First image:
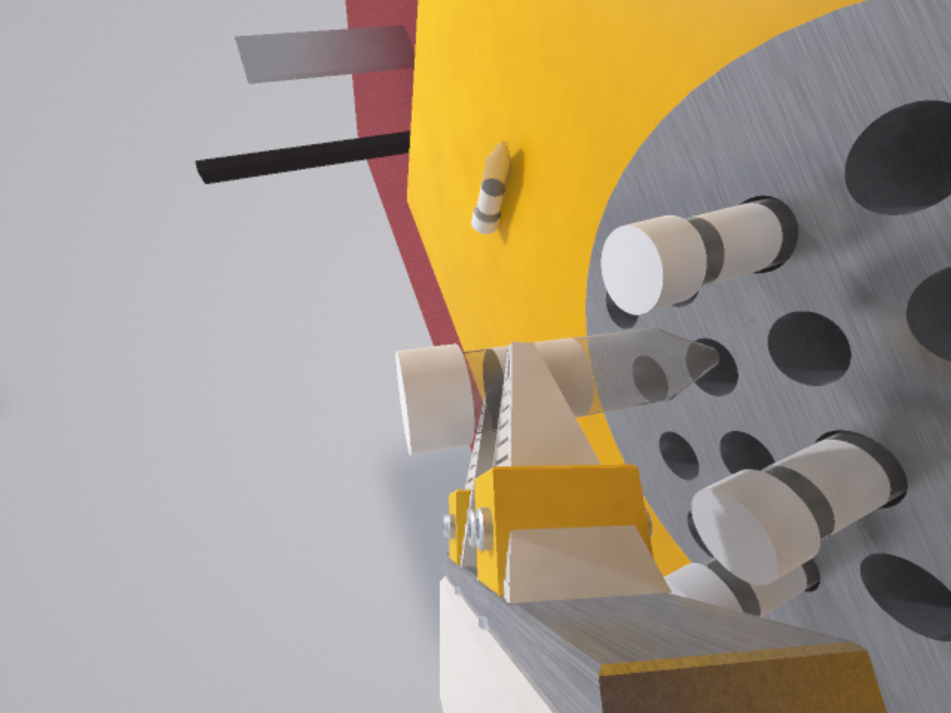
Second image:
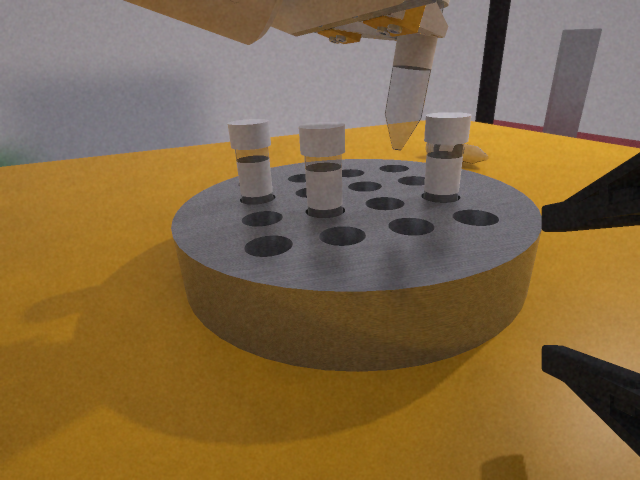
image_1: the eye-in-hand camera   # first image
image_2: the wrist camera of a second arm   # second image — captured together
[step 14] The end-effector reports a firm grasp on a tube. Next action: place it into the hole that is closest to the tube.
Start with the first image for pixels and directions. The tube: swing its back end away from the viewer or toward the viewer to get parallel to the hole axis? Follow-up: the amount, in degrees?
0°
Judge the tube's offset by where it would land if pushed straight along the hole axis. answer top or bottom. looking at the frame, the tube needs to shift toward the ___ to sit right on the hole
bottom
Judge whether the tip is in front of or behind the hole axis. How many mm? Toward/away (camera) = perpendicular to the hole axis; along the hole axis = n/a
1 mm behind
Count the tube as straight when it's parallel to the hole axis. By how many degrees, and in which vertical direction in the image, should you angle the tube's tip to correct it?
10° up
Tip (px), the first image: (712, 356)
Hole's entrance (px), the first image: (805, 348)
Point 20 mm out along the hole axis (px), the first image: (754, 369)
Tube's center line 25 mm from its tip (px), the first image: (630, 368)
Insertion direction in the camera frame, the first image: [0.92, -0.28, 0.27]
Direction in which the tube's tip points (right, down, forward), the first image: [0.97, -0.12, 0.22]
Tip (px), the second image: (396, 149)
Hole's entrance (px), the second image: (384, 203)
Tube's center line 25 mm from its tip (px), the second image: (405, 101)
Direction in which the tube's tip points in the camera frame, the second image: [-0.11, 0.93, 0.36]
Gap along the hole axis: 30 mm
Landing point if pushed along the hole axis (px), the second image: (394, 201)
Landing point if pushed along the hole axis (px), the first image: (791, 327)
